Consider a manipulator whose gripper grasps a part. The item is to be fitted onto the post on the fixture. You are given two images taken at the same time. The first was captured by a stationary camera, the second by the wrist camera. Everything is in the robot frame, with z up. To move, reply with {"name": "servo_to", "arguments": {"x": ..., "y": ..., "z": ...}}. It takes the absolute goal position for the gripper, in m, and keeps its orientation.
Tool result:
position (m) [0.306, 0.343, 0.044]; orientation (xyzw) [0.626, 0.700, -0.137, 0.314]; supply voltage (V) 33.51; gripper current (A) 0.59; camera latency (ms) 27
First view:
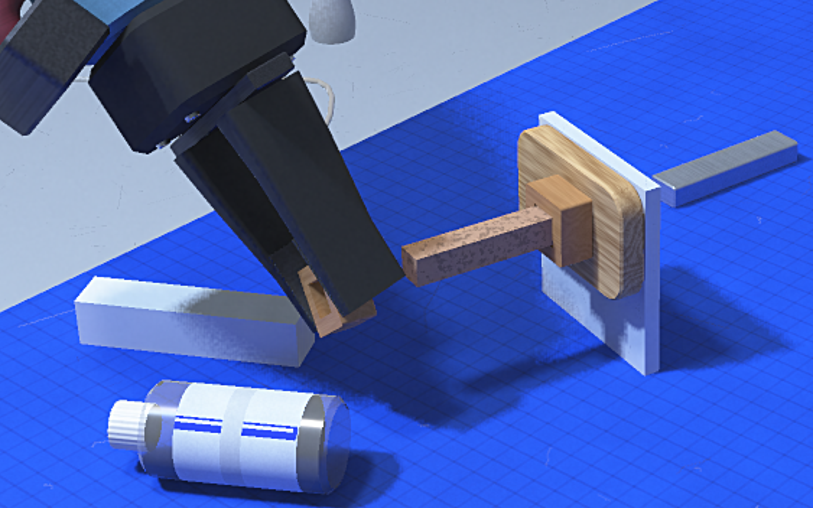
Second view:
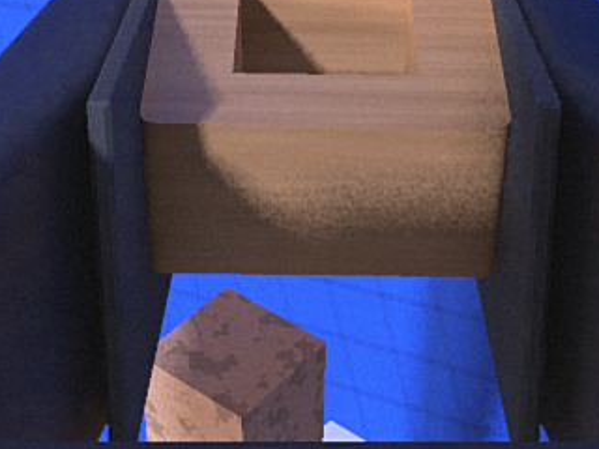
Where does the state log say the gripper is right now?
[0.306, 0.343, 0.044]
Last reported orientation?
[0.626, 0.700, -0.137, 0.314]
